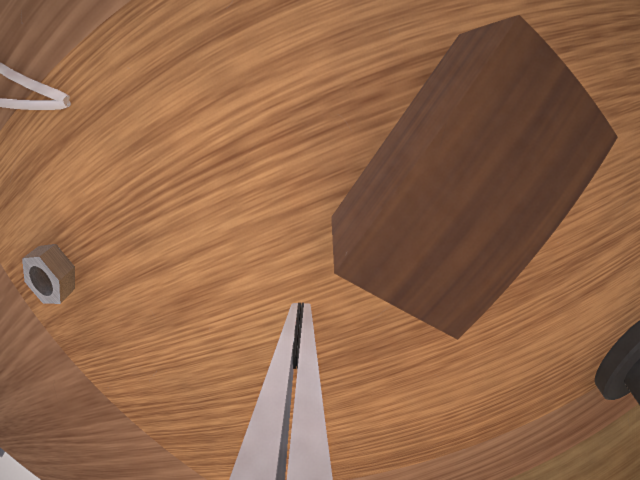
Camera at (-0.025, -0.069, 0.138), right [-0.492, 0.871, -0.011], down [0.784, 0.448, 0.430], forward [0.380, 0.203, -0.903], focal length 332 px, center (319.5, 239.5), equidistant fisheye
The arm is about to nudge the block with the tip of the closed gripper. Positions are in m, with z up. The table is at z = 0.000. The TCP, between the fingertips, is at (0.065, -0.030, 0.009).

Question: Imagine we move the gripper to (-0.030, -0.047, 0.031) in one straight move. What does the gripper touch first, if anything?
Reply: The block
